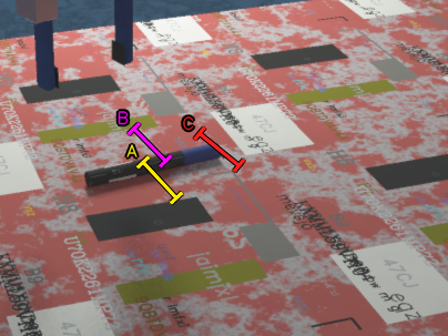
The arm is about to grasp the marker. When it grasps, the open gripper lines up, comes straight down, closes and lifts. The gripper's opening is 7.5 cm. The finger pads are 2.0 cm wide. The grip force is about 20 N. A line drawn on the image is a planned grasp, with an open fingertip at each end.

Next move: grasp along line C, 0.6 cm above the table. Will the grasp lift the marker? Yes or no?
Yes
